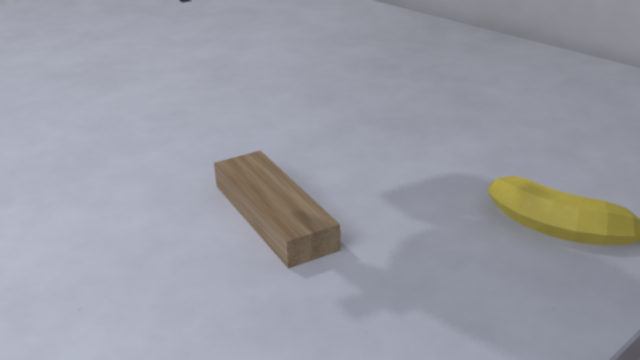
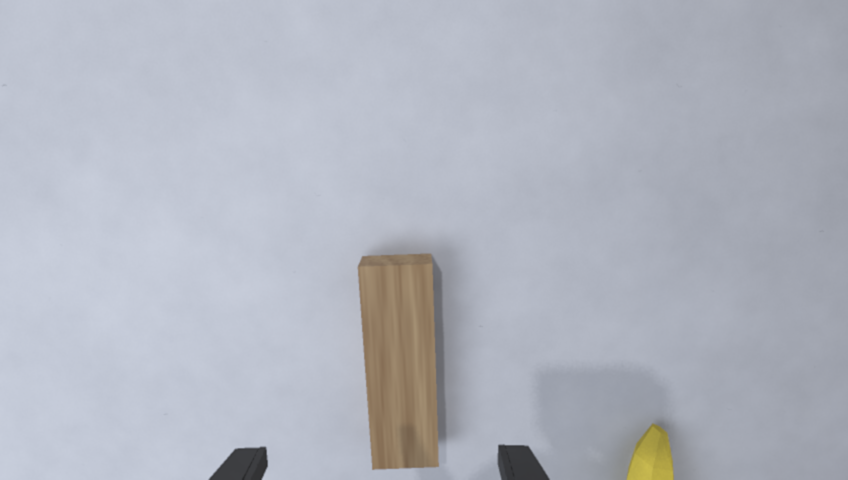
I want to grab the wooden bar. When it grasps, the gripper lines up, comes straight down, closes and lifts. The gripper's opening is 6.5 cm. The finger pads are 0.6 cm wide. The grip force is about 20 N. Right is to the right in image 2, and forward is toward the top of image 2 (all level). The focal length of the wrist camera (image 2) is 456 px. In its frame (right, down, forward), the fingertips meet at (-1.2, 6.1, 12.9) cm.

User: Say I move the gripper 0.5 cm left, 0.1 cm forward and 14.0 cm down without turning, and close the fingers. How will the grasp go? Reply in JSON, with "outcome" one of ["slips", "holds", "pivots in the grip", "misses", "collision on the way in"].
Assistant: {"outcome": "misses"}

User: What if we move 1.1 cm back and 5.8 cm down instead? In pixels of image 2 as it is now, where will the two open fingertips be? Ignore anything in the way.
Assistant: (314, 379) and (472, 378)

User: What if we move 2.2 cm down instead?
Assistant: (289, 408) and (486, 407)

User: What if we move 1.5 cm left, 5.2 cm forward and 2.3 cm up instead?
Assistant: (137, 318) and (452, 316)

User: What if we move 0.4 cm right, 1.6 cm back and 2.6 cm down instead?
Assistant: (306, 443) and (494, 441)
